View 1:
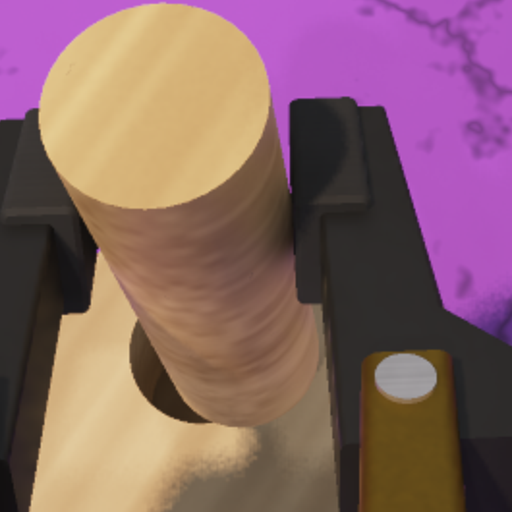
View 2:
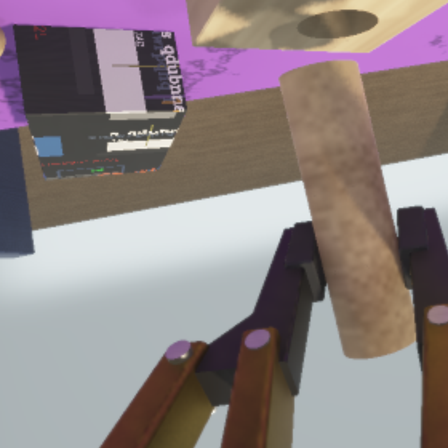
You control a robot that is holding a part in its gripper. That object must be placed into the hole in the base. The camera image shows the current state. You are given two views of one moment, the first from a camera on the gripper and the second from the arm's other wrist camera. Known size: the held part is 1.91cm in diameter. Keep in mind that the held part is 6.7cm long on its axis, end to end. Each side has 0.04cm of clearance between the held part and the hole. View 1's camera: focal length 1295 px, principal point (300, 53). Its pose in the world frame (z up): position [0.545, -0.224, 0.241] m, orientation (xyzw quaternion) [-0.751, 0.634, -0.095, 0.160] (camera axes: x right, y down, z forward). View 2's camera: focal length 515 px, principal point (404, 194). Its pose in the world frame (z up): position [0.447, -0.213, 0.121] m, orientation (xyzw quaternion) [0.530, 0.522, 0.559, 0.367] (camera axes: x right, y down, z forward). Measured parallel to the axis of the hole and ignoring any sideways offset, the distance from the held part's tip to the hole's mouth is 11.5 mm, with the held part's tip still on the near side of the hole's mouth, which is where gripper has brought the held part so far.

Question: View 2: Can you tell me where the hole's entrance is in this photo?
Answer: (338, 25)
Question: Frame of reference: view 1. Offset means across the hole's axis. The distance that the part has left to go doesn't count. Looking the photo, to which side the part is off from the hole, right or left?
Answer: Right
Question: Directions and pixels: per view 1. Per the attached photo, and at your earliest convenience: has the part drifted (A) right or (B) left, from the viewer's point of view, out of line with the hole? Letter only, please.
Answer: A
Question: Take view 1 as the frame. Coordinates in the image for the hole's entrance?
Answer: (202, 348)
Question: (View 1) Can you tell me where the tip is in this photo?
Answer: (244, 351)
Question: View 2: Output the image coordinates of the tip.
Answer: (318, 71)
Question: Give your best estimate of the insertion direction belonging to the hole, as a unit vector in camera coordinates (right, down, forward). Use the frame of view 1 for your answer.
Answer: [-0.01, 0.46, 0.89]
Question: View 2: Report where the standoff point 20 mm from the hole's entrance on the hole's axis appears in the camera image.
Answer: (349, 106)
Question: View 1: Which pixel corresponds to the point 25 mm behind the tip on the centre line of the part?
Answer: (219, 282)
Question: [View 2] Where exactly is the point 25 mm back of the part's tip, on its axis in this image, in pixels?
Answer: (342, 174)
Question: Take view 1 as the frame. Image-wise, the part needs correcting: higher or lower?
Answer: Higher
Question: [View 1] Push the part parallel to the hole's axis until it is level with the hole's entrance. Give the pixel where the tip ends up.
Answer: (246, 373)
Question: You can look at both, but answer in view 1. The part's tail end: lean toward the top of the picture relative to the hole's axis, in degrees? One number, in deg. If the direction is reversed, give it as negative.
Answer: 3
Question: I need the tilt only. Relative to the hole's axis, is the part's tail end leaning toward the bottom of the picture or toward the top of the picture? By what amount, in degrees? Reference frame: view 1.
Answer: 3° up
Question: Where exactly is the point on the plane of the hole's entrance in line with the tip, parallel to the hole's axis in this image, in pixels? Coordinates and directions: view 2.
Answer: (311, 24)
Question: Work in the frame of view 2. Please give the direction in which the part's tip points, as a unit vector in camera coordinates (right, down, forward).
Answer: [-0.22, -0.97, -0.05]
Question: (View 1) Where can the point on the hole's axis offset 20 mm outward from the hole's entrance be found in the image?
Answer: (193, 306)
